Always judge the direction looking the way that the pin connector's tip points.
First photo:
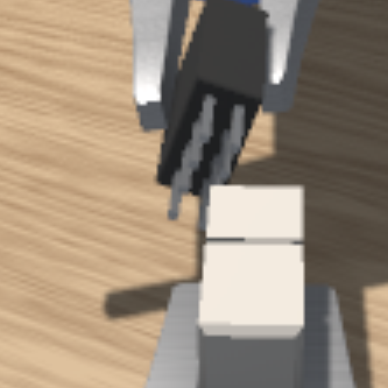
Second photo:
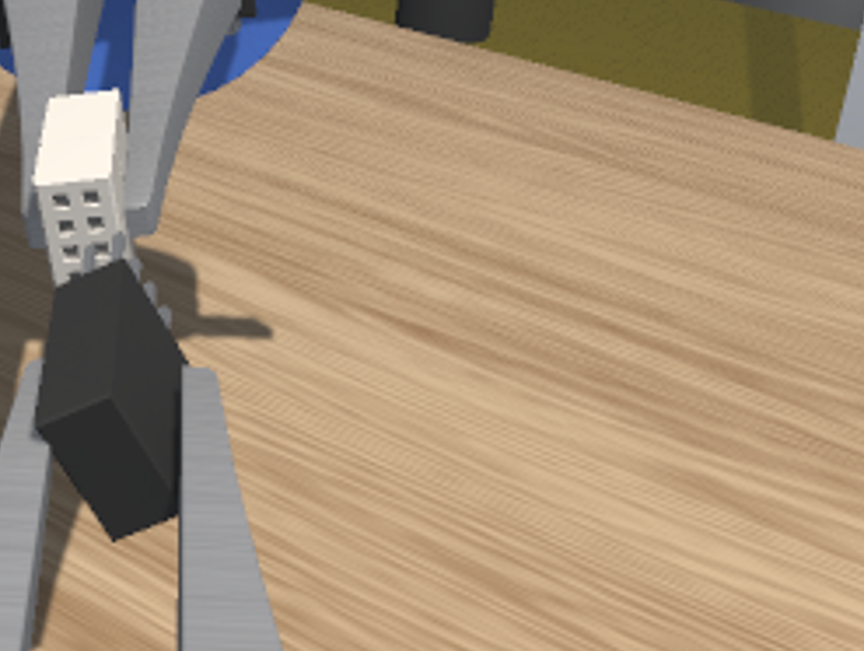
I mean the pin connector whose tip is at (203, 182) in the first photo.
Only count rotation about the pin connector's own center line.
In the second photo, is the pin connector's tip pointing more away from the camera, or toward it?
Away
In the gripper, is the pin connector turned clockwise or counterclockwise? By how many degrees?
Counterclockwise, 30°
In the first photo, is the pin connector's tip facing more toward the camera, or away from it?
Toward
